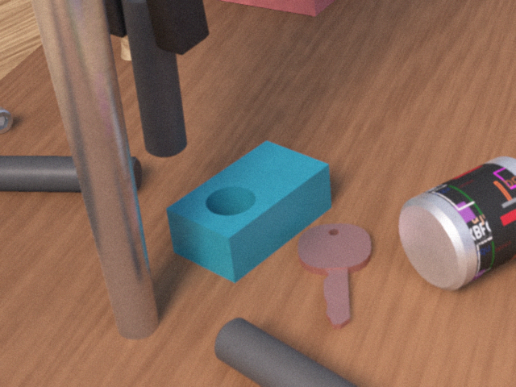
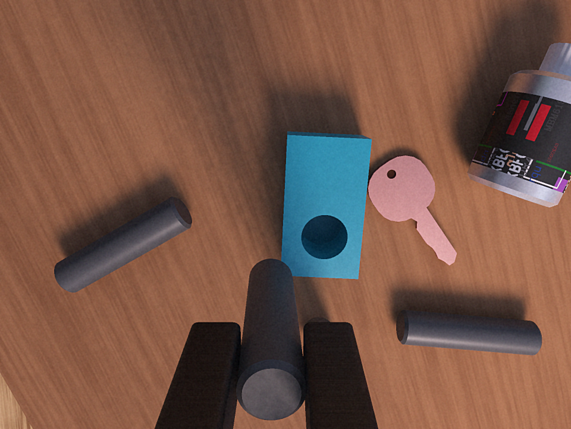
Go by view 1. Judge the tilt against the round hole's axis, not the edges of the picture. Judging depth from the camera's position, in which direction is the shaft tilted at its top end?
Toward the camera's position

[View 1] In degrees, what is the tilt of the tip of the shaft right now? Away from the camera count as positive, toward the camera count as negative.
+2°

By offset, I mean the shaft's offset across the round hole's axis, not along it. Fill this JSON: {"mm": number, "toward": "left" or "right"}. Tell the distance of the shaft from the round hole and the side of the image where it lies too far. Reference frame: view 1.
{"mm": 20.4, "toward": "left"}

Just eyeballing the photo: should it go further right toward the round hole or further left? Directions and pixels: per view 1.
It should go further right.

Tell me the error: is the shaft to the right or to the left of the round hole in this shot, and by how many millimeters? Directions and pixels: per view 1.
To the left, 20.4 millimeters

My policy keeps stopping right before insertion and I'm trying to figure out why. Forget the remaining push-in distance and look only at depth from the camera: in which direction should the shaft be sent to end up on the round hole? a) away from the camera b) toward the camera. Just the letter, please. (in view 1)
b

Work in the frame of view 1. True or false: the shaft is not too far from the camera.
False

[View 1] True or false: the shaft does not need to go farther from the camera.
True
